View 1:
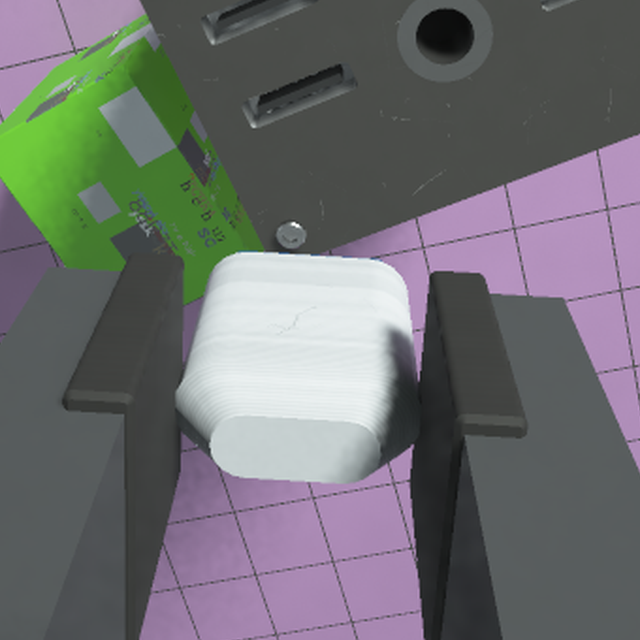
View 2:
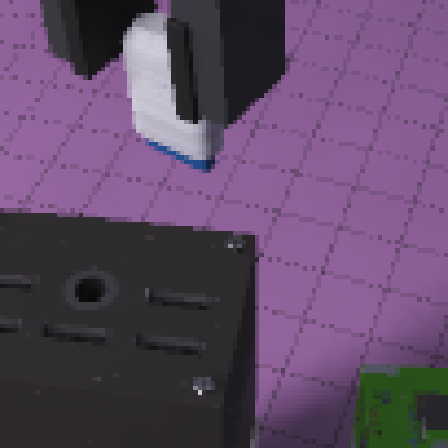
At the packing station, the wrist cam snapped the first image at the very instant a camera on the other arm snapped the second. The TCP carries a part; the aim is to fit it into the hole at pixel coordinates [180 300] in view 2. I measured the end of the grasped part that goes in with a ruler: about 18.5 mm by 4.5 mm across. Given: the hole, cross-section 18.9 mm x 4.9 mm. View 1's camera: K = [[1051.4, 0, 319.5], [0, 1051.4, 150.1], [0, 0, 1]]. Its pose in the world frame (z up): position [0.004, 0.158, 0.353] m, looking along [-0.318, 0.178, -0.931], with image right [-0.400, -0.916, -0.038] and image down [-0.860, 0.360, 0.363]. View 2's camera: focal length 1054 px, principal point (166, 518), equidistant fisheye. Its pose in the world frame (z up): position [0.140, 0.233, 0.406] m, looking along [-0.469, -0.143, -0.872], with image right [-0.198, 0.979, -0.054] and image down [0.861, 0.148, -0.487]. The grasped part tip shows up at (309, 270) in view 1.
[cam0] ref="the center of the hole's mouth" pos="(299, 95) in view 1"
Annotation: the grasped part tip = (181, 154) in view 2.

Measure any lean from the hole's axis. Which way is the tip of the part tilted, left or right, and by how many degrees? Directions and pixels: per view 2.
Right, 2.4 degrees
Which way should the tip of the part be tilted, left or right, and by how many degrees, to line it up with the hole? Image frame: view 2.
Left, 2.4 degrees
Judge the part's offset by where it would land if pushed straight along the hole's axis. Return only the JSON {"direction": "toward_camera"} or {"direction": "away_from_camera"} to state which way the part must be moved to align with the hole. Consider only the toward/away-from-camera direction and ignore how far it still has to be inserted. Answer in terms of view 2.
{"direction": "toward_camera"}
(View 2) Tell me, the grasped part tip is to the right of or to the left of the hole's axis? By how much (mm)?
Right, 2.4 mm
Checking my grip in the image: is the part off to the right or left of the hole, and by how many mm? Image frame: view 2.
Right, 2.4 mm
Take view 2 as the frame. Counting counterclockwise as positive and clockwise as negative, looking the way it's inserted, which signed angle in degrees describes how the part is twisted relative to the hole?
-26.7°
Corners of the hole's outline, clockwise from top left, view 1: (239, 103), (347, 60), (359, 87), (252, 130)
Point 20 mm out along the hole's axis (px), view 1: (291, 139)
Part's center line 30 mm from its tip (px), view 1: (299, 399)
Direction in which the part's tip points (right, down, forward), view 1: [0.02, -0.32, 0.95]
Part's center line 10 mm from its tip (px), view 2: (177, 123)
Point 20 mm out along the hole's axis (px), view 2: (177, 248)
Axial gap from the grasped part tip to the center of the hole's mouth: 43.2 mm
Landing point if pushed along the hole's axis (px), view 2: (188, 274)
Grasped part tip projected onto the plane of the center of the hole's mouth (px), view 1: (321, 146)
